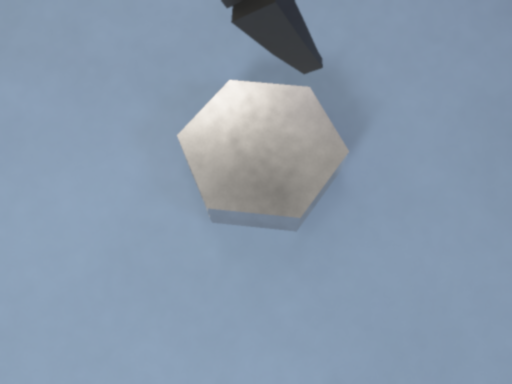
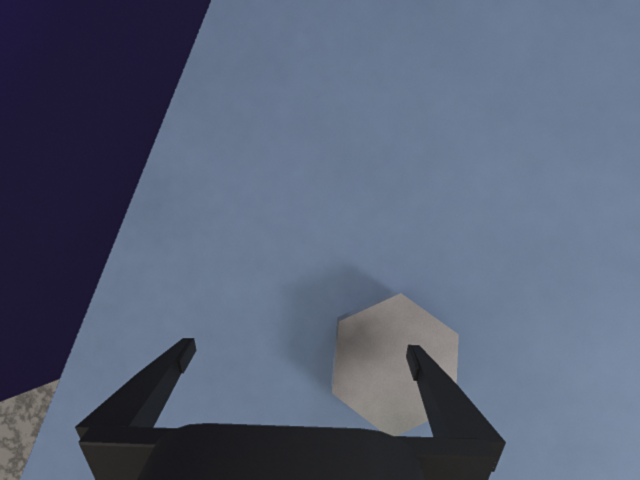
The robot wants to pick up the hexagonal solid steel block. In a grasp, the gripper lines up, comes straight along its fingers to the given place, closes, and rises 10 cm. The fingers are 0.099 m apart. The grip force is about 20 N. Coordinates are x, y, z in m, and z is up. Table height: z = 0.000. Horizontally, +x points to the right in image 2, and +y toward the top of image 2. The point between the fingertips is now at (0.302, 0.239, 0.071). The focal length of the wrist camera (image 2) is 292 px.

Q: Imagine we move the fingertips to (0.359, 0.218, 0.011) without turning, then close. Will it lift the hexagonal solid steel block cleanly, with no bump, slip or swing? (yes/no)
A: yes

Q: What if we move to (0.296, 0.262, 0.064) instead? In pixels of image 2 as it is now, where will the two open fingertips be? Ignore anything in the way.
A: (192, 293) and (388, 299)

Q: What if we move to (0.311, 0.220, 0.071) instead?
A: (212, 385) and (426, 392)

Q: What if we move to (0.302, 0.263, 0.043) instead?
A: (219, 290) and (390, 295)
